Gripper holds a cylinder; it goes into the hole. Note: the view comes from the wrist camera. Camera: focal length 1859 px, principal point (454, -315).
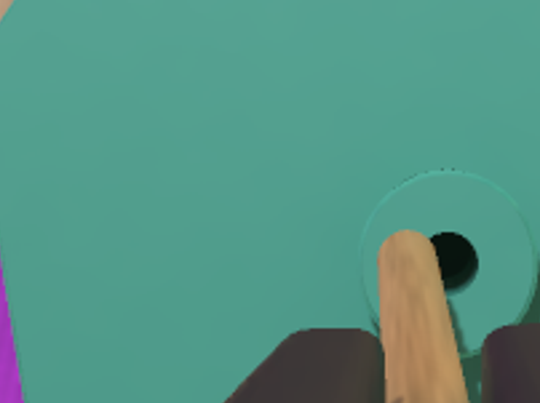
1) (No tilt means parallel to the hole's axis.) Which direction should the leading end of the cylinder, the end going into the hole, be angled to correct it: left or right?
right

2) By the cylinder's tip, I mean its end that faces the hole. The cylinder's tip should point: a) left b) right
b

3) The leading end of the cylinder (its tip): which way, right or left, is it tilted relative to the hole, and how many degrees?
Left, 2.1°

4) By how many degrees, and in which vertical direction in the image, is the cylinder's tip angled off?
7.7° up

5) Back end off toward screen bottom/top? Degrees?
Toward screen bottom, 7.7°

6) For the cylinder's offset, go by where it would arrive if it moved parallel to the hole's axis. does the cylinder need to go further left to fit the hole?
no

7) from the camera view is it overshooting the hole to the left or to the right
to the left
